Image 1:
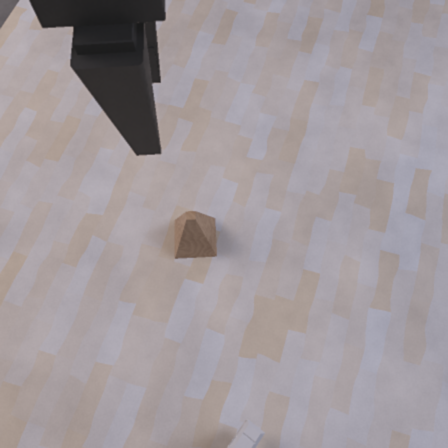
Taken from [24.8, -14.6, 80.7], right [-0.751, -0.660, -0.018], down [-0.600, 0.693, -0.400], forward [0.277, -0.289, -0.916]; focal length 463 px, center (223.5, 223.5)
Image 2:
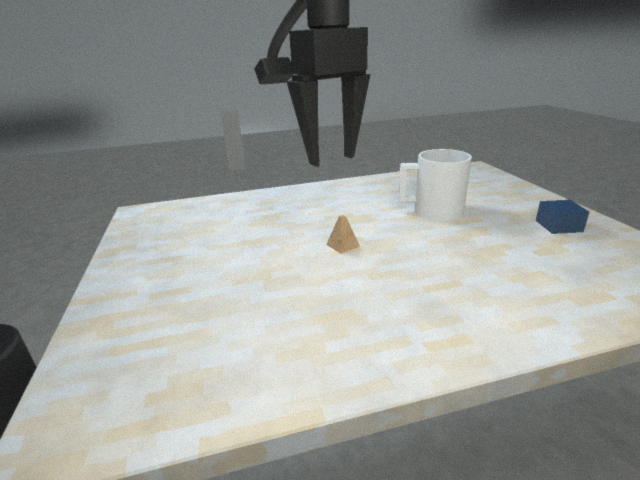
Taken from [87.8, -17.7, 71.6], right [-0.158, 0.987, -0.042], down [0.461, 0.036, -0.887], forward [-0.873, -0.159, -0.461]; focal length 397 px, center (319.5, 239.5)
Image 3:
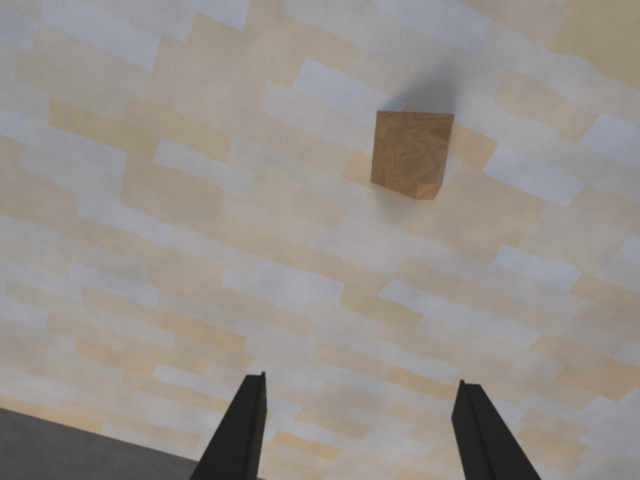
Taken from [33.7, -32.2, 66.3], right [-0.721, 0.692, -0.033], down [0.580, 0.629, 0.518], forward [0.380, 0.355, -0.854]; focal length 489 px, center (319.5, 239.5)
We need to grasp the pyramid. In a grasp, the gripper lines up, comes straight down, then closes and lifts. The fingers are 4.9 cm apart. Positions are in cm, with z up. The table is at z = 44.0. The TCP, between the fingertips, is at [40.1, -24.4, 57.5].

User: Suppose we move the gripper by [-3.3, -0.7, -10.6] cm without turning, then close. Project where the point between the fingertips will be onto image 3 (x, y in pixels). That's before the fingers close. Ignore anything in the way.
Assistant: [399, 147]

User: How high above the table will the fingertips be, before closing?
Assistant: 2.9 cm

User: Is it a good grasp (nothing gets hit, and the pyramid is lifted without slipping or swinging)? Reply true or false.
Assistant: true
